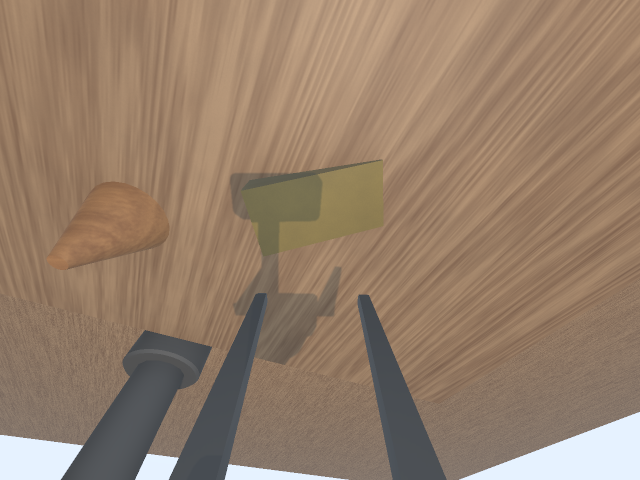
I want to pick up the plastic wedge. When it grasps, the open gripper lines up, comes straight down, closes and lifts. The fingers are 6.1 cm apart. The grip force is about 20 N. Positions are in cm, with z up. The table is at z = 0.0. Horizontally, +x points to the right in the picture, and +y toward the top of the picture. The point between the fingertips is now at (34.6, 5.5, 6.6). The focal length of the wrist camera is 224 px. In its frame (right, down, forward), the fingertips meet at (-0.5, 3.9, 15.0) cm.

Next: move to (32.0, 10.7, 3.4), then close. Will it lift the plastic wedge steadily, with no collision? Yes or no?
No

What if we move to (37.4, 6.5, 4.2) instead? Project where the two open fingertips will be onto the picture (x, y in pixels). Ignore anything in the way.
(309, 262) and (391, 263)

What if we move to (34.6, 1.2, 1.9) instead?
(282, 292) and (346, 293)

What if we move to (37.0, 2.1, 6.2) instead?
(305, 325) and (384, 325)

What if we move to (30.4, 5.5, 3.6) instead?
(220, 269) and (298, 270)
